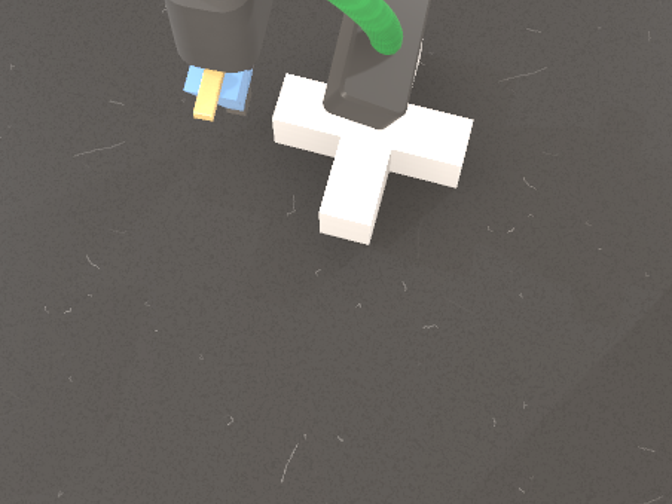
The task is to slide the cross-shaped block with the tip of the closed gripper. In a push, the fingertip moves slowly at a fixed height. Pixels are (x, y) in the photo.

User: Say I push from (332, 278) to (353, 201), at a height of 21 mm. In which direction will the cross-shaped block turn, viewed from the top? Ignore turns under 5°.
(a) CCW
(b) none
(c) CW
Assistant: b
